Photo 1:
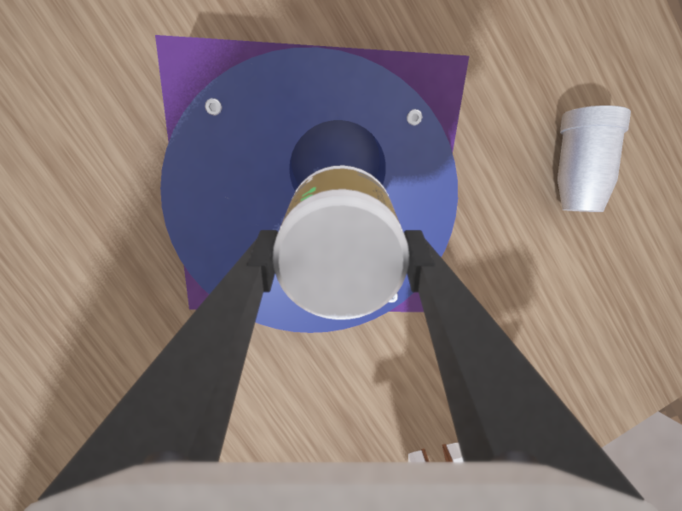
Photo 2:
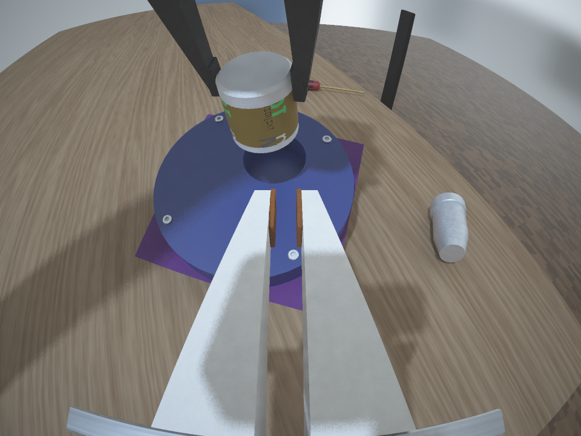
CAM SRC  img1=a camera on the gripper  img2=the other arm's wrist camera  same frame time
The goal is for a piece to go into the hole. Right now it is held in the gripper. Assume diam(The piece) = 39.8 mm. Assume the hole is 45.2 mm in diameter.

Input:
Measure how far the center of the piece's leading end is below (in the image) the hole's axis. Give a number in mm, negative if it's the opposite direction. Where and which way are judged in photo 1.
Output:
+8.8

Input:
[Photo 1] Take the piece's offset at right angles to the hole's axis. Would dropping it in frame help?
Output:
No

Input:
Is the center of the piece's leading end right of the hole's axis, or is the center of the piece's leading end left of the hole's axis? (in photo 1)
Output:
left

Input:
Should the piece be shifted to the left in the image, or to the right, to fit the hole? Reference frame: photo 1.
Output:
It should be shifted to the right.

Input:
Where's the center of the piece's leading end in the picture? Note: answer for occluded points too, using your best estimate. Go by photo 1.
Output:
(340, 215)

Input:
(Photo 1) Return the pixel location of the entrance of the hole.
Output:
(337, 170)

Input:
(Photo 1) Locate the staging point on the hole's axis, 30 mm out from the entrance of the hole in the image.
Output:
(342, 188)

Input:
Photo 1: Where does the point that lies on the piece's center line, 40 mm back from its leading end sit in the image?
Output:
(340, 258)

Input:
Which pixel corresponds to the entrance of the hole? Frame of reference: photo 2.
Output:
(274, 156)

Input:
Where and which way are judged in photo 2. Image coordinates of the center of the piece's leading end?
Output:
(265, 129)

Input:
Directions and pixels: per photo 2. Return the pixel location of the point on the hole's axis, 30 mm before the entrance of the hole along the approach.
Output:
(271, 128)

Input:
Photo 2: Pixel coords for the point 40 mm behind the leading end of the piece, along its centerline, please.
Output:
(255, 76)

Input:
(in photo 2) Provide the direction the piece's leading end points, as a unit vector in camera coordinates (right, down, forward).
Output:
[0.07, 0.46, 0.89]

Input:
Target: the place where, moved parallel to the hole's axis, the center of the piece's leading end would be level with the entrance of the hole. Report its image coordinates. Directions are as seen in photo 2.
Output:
(269, 166)

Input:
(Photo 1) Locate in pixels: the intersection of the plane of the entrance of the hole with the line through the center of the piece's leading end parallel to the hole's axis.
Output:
(335, 189)
